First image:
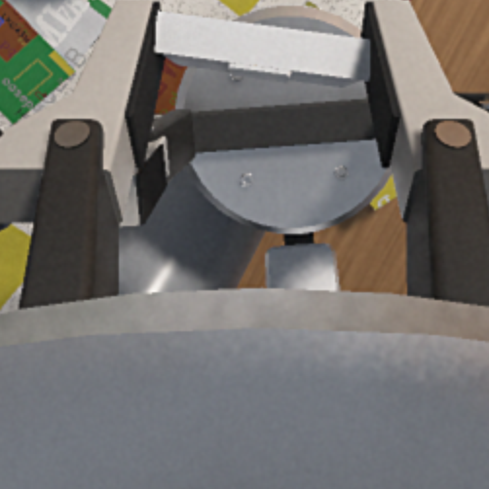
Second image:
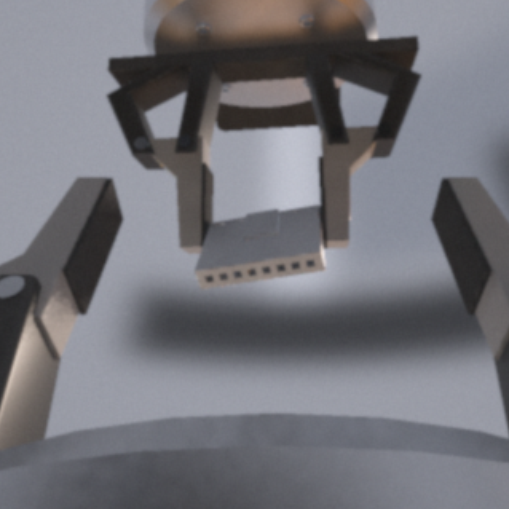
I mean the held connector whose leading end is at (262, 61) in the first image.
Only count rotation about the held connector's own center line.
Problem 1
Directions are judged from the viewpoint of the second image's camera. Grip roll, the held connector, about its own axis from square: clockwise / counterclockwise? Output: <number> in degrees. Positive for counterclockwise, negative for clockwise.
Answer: 7.8
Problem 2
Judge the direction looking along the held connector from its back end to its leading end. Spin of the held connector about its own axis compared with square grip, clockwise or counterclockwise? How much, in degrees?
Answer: 7.8° clockwise
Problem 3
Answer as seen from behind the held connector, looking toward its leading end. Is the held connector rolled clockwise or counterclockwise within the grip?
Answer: clockwise
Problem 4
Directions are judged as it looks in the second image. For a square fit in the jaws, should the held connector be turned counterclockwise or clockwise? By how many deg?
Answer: 7.8° clockwise
